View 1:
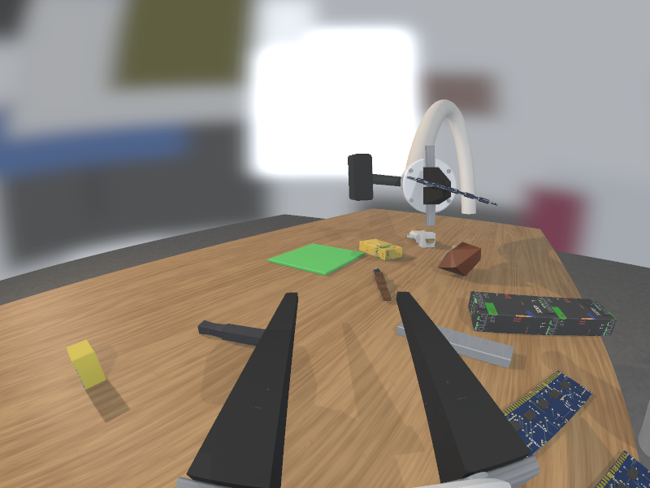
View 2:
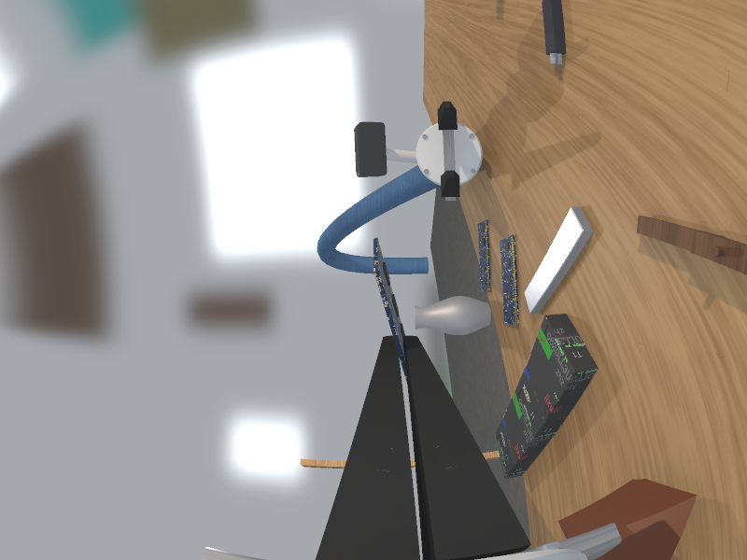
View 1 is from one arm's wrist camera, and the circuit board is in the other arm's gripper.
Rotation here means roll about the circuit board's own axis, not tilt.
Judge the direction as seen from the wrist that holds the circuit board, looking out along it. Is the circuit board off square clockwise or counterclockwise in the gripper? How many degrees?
15 degrees counterclockwise
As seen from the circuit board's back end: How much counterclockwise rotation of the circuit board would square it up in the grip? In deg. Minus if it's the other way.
-15
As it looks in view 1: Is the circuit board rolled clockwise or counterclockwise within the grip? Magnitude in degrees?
15 degrees clockwise
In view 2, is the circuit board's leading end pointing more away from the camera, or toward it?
Away
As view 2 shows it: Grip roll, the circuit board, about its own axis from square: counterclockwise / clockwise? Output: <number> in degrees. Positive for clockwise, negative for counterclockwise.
-15
